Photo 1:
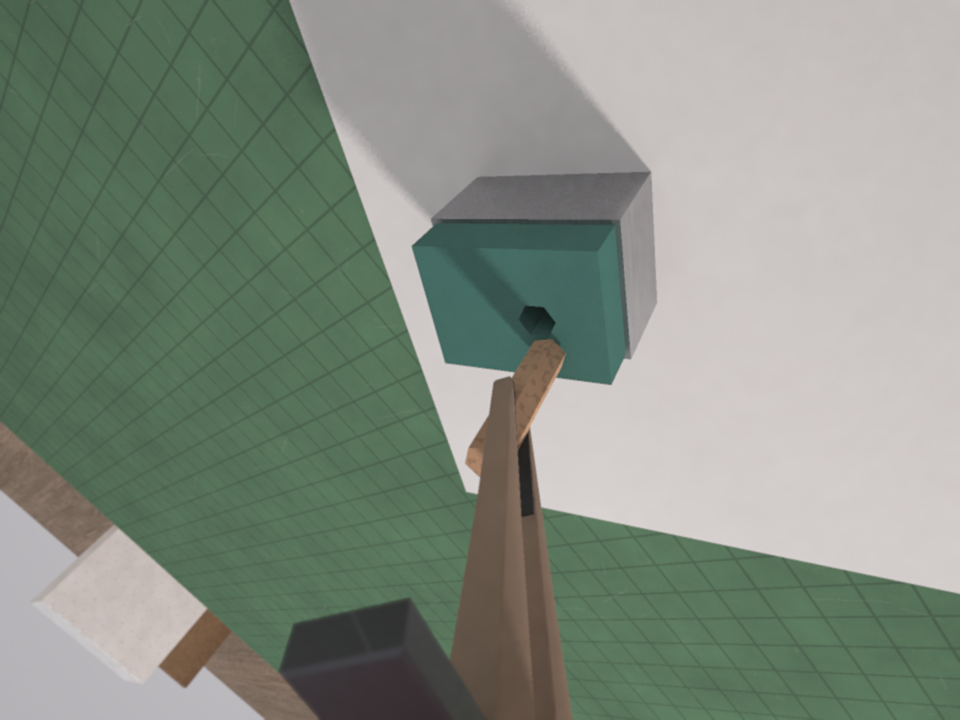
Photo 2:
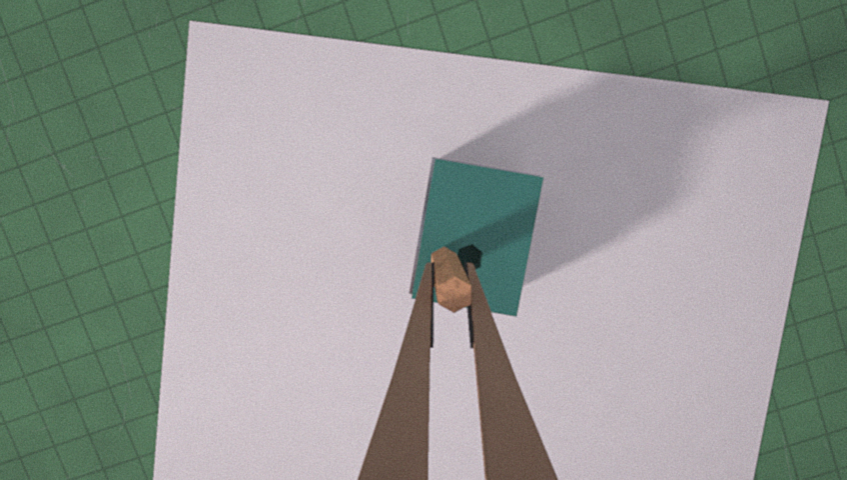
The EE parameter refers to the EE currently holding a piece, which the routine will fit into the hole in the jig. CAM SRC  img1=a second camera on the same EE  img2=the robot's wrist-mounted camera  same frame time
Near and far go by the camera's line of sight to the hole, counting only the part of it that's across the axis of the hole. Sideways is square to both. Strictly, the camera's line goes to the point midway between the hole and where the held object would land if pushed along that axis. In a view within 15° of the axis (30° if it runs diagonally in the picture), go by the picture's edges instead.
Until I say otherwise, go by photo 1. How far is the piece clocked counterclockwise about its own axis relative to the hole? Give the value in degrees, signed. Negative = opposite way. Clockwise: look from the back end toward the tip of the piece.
9
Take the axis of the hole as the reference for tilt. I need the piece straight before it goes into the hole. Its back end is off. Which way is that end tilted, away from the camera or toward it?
Toward the camera.
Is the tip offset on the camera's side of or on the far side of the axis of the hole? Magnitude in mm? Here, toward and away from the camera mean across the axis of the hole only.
far side, 7.7 mm
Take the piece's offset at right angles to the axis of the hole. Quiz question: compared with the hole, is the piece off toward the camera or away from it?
Away from it
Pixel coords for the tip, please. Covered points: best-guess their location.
x=547, y=354
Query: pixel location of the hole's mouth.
x=536, y=321
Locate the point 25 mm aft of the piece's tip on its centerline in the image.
x=521, y=400
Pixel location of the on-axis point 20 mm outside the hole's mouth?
x=511, y=358
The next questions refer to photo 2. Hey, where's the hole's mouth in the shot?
x=469, y=258
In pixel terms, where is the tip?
x=443, y=260
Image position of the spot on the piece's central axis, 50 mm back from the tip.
x=453, y=292
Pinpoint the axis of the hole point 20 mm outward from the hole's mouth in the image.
x=473, y=264
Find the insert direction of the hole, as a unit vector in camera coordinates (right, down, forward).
[0.02, -0.09, 1.00]
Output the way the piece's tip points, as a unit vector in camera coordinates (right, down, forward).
[-0.03, -0.16, 0.99]
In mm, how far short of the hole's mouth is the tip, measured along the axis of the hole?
2.0 mm
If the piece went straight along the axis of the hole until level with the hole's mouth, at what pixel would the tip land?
x=443, y=259
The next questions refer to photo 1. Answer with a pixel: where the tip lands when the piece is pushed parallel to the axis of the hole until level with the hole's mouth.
x=550, y=350
